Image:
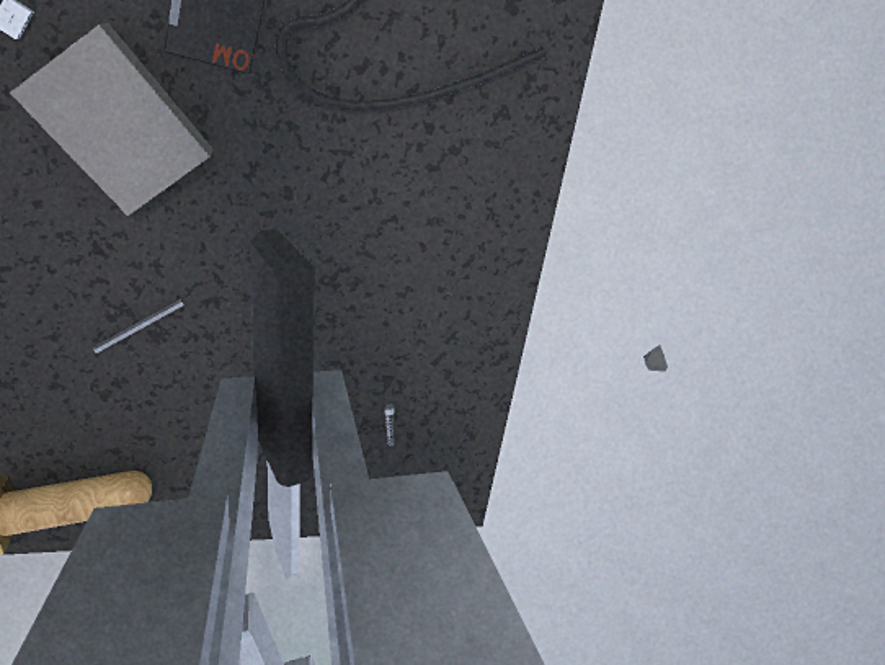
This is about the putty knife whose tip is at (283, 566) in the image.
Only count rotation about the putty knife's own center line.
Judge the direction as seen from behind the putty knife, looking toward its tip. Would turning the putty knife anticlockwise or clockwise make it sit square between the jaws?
clockwise

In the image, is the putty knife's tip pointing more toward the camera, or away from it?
away
